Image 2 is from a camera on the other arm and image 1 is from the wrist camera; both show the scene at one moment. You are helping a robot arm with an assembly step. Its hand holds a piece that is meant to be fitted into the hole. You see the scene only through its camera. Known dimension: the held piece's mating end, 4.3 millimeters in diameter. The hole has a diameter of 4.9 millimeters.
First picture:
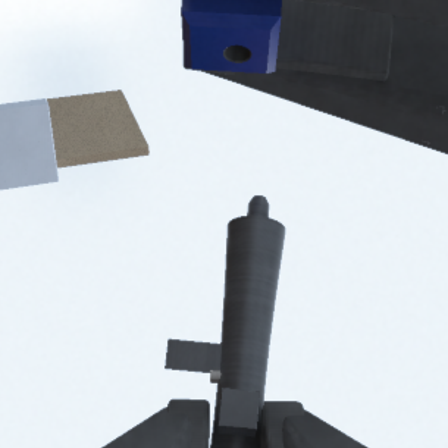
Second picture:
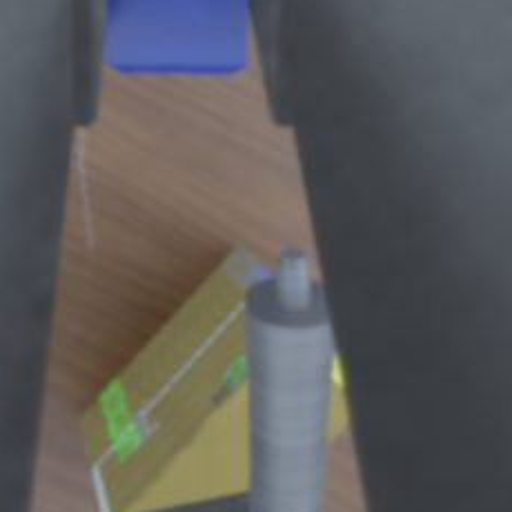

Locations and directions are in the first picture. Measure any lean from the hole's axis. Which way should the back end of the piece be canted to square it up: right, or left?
It should be canted right.
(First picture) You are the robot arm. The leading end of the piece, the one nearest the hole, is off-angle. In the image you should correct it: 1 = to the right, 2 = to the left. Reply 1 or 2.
2
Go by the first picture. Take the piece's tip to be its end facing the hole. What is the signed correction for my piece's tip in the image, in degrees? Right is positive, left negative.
-2°
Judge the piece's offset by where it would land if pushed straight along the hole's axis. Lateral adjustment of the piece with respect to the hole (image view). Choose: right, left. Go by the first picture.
Left
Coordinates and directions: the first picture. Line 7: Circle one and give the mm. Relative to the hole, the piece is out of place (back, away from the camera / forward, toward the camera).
Back, away from the camera, 13 mm
